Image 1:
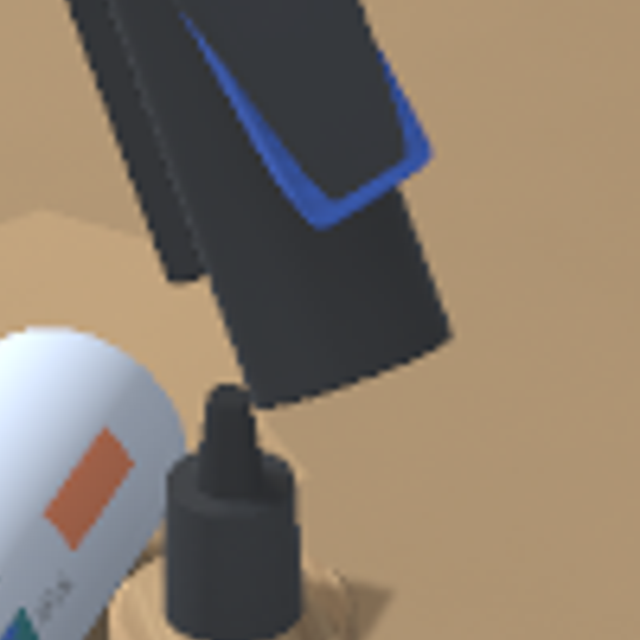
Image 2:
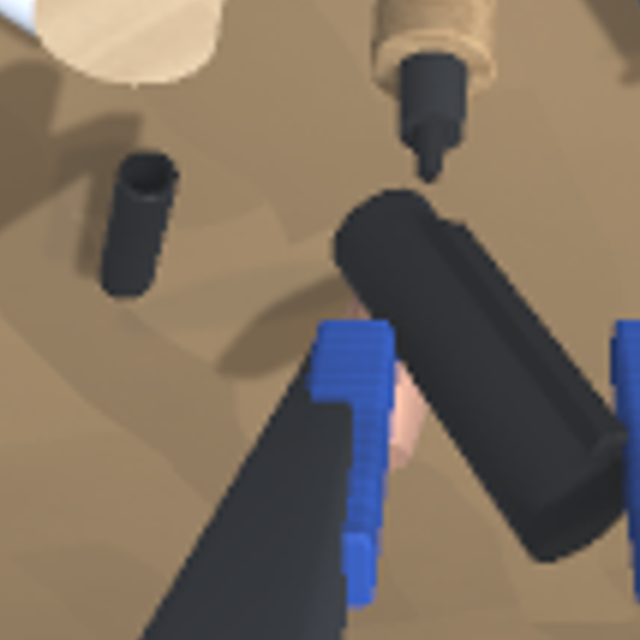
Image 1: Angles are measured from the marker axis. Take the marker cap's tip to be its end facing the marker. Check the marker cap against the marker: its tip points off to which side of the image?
Right
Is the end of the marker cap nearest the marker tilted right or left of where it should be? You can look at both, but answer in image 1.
right
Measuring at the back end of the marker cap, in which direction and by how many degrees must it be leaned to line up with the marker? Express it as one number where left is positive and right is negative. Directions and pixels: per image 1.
-19°
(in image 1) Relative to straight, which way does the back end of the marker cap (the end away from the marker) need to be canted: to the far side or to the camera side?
Camera side
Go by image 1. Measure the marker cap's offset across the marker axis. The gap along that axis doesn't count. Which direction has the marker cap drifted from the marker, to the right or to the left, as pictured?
It has drifted to the right.
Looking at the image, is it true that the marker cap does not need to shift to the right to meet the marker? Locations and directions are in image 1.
Yes
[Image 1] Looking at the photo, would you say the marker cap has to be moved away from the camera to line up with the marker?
Yes
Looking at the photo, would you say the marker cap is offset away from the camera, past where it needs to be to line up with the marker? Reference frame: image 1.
No
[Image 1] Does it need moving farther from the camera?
Yes.
